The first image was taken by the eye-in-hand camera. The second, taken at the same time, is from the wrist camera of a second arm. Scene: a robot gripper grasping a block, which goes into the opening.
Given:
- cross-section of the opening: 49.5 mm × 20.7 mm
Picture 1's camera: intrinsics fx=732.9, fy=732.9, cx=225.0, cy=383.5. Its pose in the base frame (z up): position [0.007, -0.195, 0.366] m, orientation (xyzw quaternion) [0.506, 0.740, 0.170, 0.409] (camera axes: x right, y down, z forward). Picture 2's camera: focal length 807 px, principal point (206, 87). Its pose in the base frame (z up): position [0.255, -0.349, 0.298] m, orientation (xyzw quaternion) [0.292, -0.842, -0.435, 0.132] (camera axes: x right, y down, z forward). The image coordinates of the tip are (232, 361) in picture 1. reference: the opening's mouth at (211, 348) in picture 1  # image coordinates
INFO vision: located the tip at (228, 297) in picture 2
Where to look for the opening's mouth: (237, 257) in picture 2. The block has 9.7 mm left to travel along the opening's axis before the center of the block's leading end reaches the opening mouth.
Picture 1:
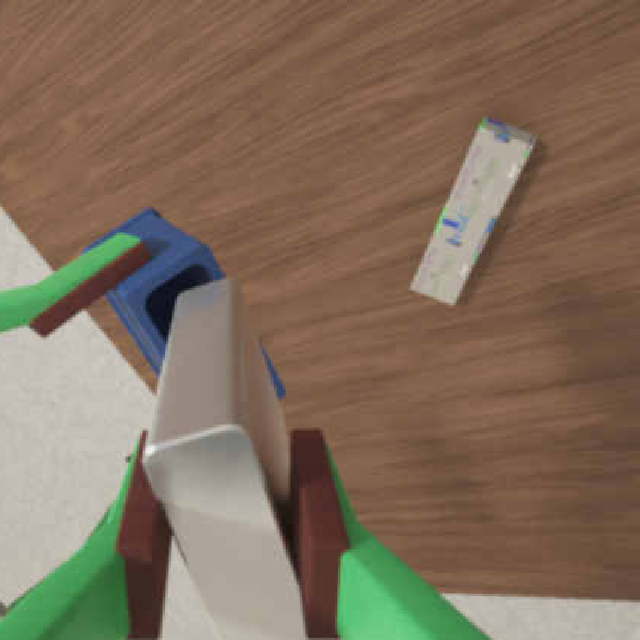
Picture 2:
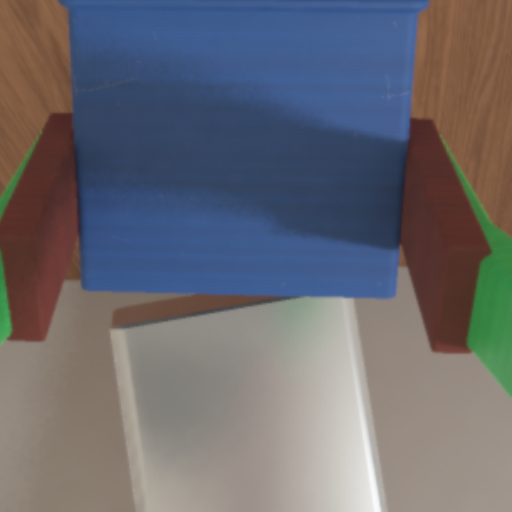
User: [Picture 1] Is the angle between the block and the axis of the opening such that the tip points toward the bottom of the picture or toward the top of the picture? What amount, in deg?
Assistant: up, 0.5 degrees
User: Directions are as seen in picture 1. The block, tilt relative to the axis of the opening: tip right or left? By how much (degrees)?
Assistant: right, 21.7 degrees
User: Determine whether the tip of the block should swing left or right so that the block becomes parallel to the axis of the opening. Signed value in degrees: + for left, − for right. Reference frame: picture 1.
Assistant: 21.7
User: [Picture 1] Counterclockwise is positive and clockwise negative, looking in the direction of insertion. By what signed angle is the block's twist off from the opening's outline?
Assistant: -10.1°
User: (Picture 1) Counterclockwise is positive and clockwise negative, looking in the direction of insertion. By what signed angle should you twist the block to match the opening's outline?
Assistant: +10.1°
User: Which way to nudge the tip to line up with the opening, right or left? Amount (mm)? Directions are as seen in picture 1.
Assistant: left, 2 mm
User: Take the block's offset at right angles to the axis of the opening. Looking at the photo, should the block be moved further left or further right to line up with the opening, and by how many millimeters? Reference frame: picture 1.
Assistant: Further left, 2 mm
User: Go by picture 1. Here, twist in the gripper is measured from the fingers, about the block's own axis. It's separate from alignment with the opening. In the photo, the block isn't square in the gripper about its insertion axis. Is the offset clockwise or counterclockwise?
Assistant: Counterclockwise
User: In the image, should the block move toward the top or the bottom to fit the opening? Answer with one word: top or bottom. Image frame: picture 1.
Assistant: top
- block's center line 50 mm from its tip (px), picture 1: (233, 449)
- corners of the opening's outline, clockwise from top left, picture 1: (138, 299), (202, 257), (276, 392), (220, 430)
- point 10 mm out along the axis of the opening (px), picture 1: (224, 360)
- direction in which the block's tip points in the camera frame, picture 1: [0.00, -0.40, 0.92]
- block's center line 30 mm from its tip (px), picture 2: (251, 452)
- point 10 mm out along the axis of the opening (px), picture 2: (237, 303)
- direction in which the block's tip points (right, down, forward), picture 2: [-0.15, -0.99, 0.05]
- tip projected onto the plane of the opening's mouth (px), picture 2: (228, 252)
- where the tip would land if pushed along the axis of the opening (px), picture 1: (219, 350)
